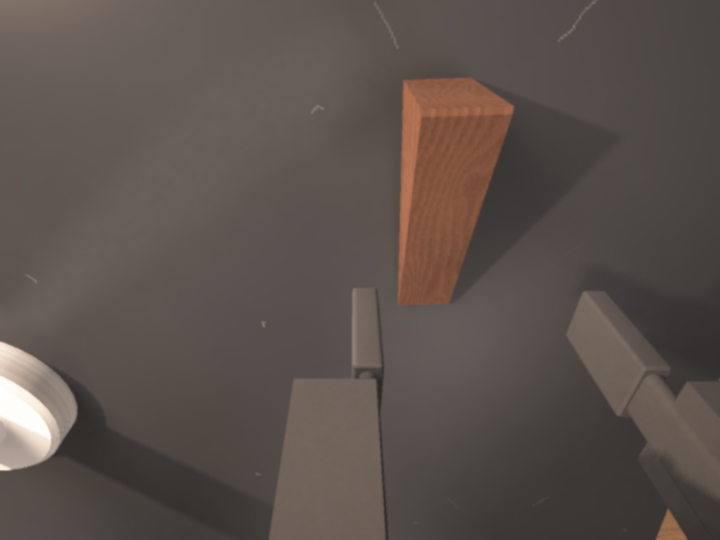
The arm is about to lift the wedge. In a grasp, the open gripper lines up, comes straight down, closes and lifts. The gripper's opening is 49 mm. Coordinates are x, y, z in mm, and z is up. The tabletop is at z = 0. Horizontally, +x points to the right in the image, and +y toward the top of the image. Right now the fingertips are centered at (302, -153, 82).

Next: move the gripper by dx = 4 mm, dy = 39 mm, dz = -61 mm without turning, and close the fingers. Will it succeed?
Yes

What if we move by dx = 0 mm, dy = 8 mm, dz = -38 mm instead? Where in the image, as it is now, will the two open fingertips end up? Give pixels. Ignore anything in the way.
(371, 215) and (526, 217)
